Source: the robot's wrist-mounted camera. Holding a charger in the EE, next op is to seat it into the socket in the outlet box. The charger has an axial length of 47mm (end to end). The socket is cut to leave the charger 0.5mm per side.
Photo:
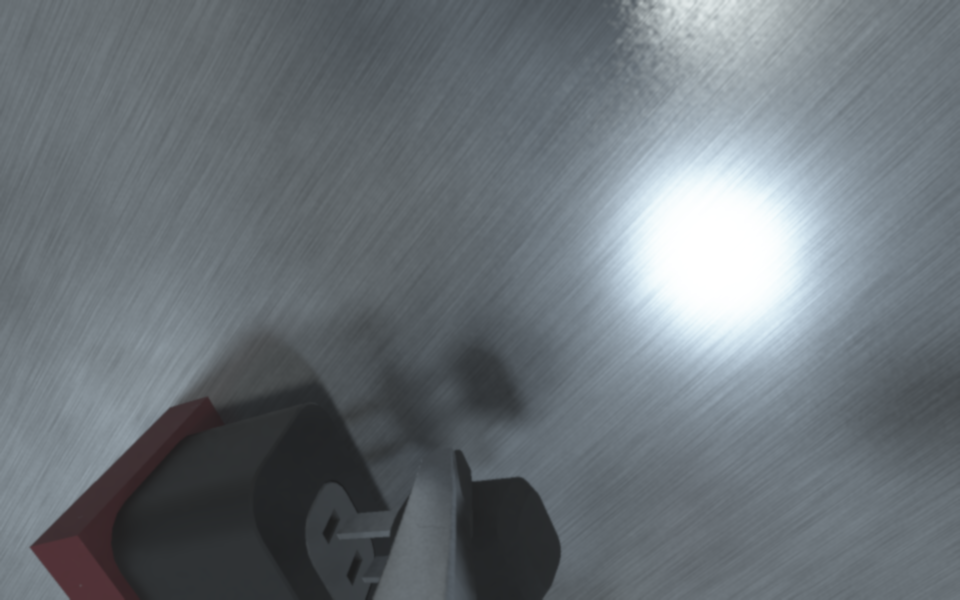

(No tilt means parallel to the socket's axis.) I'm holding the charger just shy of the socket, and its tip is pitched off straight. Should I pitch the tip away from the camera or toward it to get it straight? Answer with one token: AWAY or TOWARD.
TOWARD
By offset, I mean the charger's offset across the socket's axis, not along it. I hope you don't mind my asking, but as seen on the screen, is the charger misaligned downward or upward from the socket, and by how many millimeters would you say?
Downward, 0.9 mm
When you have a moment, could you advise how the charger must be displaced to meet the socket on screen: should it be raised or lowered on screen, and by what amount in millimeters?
Raised, 0.9 mm
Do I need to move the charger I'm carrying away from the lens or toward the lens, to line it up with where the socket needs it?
I need to move it away from the lens.
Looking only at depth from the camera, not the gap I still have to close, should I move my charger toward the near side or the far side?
Toward the far side.
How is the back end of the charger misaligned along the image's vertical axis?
Tilted down
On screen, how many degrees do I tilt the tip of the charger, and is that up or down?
6°, down
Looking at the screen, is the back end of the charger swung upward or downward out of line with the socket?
downward
